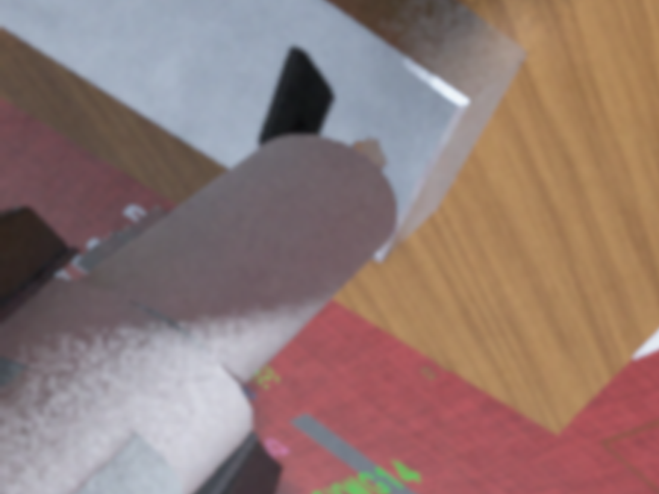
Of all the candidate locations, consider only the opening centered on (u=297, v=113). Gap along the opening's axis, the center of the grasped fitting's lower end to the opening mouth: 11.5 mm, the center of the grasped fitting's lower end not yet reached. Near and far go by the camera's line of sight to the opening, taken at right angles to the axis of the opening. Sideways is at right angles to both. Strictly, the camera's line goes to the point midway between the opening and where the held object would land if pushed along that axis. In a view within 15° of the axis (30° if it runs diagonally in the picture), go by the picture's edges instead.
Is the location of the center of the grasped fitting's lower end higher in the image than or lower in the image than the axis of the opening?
lower

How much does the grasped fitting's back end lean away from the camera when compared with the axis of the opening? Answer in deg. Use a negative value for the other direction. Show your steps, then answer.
Tip at [356, 170]
50 mm back along its center line: [58, 425]
If it were straight, that would be at [45, 422]
The difference has a component of 5.0 px towards the camera
At about 3.8 px/mm, that's 5.0 / 3.8 = 1.3 mm
Its back end leans asin(1.3 / 50) = 1° that way, so its tip points away from the camera
Answer: -1

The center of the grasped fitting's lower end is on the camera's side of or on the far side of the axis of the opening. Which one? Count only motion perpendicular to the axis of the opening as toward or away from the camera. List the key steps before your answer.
Tip at [356, 170], opening at [297, 113]
Gap along the axis ≈ 11.5 mm
Pushed straight in, it lands at [405, 131]
Its miss has a component of 61.9 px towards the camera
Scale that way ≈ 3.84 px/mm
Offset = 61.9 / 3.84 = 16.1 mm
Answer: camera's side

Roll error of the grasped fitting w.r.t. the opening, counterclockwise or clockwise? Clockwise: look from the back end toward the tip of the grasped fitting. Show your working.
Across its tip, its midline runs from [345, 161] to [367, 179]
Matched to the opening, that would run from [344, 162] to [369, 178]
So it's rolled about 13° clockwise
Answer: clockwise

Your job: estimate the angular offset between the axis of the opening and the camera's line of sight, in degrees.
55 deg

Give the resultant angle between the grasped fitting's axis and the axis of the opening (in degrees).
2 deg
